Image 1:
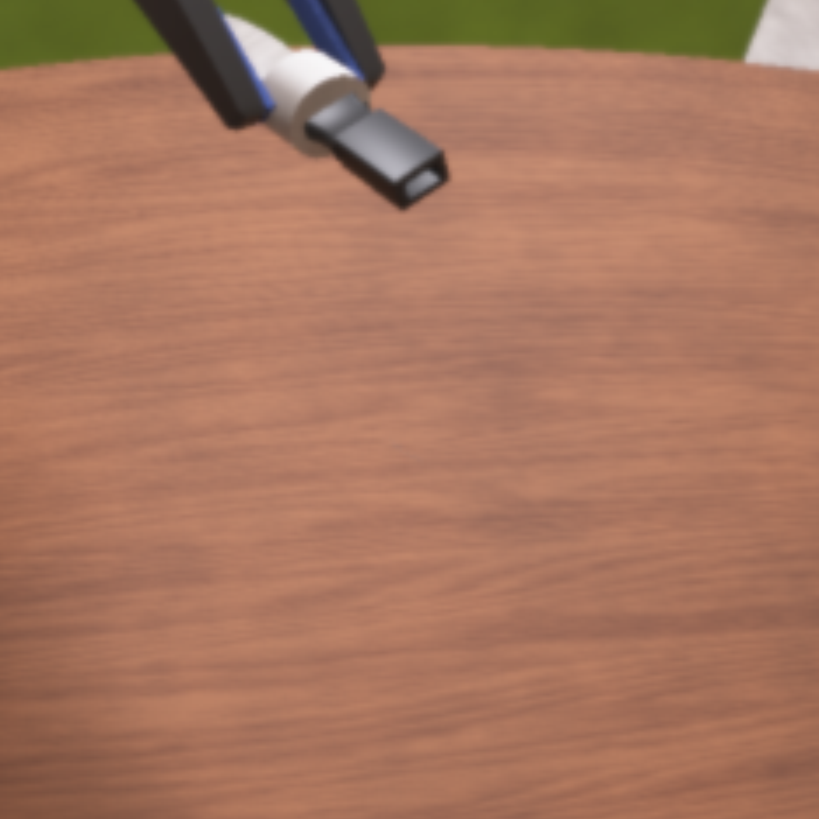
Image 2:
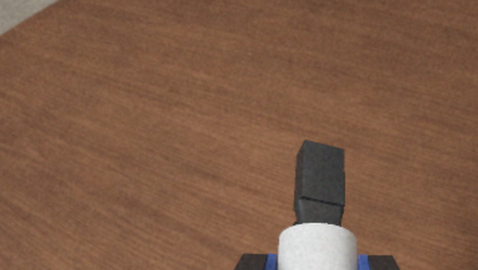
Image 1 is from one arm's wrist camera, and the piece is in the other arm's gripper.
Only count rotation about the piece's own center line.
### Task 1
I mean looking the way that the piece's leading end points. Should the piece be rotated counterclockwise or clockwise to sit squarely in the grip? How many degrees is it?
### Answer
Counterclockwise, 19°
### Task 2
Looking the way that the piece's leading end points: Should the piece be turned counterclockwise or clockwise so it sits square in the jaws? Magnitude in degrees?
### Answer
Counterclockwise, 19°
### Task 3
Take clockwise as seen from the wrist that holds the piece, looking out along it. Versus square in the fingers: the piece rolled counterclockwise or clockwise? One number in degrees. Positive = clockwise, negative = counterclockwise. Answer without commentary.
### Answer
19
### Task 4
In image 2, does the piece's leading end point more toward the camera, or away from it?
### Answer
Away
